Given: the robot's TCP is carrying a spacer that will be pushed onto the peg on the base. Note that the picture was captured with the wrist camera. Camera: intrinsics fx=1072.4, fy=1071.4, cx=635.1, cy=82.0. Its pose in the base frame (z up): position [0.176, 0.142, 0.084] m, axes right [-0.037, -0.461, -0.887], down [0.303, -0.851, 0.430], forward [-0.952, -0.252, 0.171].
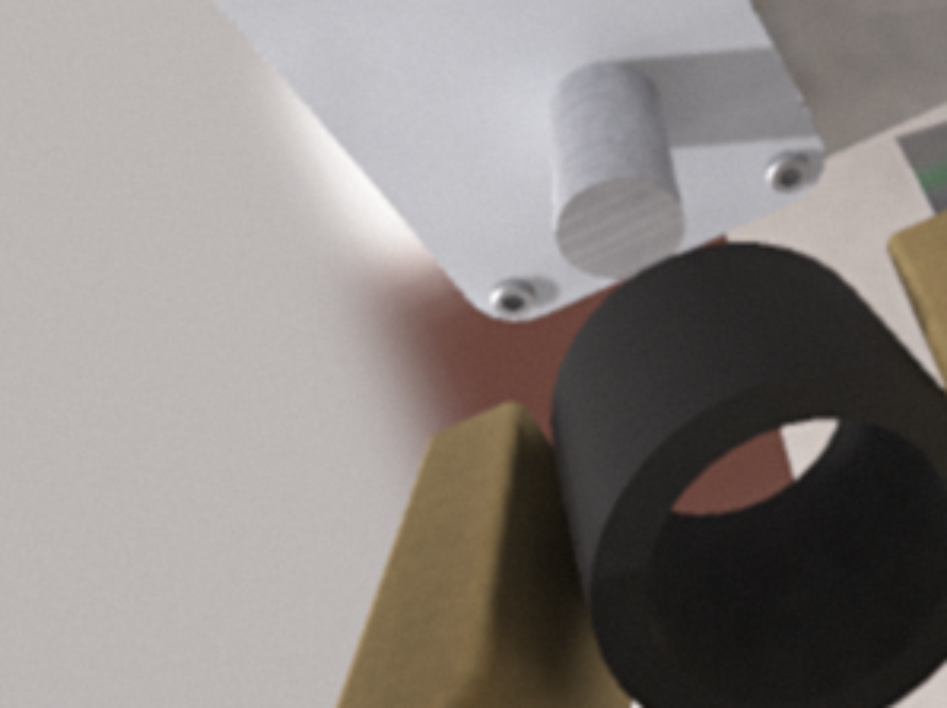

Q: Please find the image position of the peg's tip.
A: (620, 230)
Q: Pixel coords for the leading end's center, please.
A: (722, 400)
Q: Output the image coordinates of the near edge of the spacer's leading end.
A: (691, 246)
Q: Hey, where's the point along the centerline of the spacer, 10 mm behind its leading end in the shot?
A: (762, 479)
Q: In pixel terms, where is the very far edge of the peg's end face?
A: (629, 278)
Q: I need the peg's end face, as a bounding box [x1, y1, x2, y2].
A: [555, 178, 685, 279]
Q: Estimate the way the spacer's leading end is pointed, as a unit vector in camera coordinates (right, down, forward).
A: [-0.20, -0.26, 0.95]
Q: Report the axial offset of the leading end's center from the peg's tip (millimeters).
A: 29 mm
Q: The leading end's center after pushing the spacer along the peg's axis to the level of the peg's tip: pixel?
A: (675, 173)
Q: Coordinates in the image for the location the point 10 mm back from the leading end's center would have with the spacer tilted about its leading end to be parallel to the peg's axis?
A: (745, 513)
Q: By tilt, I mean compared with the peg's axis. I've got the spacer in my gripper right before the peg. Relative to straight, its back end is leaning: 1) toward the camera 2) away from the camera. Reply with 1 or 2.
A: 1
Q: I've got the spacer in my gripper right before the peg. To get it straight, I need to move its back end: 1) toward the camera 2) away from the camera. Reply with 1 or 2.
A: 2
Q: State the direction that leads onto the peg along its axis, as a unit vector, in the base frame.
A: [-0.96, 0.28, 0.00]
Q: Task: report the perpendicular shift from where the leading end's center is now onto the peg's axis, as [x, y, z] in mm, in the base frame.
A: [-1.0, -3.5, 8.0]
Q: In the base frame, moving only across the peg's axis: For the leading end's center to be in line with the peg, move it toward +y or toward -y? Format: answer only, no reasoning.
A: -y
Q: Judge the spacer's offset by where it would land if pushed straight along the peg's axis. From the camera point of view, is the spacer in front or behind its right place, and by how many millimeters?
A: In front, 6 mm
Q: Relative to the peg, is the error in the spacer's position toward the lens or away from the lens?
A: Toward the lens
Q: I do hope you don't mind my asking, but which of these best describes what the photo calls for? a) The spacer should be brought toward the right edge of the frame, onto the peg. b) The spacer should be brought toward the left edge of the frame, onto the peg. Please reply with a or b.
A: b
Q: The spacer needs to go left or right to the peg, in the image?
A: Left
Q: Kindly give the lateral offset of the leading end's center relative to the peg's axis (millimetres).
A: 9 mm
